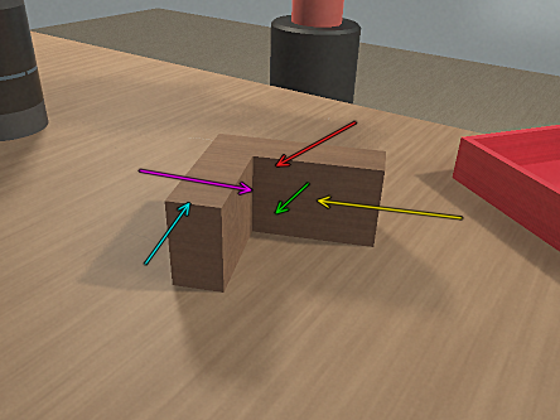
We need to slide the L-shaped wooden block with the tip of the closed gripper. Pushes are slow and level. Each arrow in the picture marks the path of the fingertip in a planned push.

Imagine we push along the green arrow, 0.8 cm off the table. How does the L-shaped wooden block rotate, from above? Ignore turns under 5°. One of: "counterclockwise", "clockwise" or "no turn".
no turn
